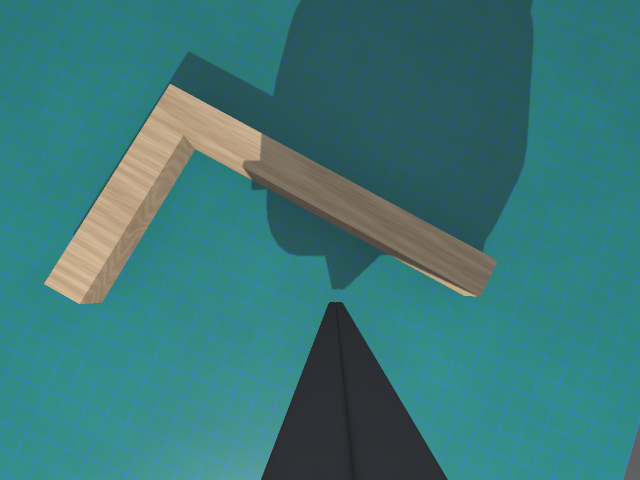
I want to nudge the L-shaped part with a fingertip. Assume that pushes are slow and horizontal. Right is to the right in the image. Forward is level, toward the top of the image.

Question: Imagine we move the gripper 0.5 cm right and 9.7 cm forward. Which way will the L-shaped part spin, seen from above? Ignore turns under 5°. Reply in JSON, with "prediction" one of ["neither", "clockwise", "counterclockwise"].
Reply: {"prediction": "counterclockwise"}

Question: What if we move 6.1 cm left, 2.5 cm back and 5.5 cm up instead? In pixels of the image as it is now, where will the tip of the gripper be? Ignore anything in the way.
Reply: (142, 400)

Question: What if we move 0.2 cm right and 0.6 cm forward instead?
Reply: (339, 293)

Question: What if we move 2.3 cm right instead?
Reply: (388, 307)

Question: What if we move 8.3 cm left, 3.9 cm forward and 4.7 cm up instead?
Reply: (94, 195)
